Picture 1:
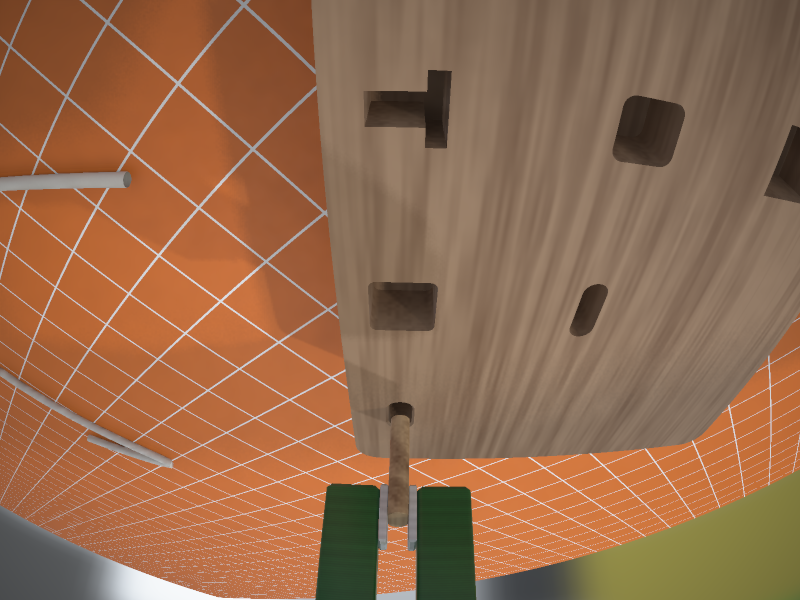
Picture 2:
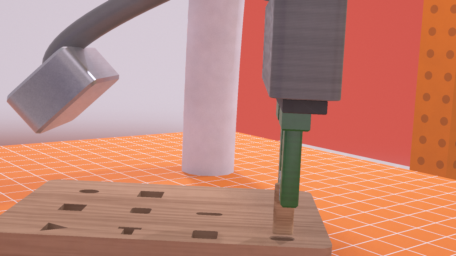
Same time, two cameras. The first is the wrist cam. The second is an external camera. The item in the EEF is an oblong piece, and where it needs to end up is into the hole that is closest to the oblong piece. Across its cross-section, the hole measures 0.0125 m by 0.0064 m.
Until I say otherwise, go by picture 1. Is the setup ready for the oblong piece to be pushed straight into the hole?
Yes. It's lined up and straight, so slide it straight in.

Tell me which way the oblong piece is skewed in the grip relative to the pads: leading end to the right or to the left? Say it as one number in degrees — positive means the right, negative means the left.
0
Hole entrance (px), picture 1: (400, 416)
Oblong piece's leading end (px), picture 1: (400, 425)
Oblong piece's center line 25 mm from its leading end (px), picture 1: (398, 513)
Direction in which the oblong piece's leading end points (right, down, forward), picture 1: [0.02, -0.69, 0.72]
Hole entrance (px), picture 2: (281, 238)
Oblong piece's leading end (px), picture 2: (282, 233)
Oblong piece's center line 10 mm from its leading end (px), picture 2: (283, 215)
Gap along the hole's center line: 2.8 mm
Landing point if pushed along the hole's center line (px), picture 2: (282, 238)
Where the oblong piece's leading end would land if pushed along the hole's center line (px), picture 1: (400, 416)

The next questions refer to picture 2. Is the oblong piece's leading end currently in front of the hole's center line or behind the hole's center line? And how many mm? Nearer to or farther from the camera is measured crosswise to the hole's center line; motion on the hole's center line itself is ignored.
Behind, 0.1 mm

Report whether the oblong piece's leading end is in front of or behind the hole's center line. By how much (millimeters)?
Behind, 0.1 mm
